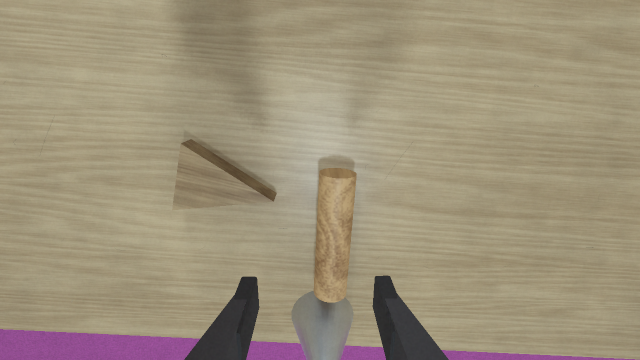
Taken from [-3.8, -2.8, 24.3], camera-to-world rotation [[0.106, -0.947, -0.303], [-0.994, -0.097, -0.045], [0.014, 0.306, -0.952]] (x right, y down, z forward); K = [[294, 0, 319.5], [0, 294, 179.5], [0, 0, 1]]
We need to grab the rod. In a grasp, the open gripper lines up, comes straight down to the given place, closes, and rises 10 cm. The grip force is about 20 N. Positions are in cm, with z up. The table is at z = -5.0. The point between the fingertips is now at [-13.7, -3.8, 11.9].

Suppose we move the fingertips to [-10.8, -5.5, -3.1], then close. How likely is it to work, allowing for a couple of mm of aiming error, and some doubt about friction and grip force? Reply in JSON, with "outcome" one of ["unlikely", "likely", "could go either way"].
{"outcome": "could go either way"}
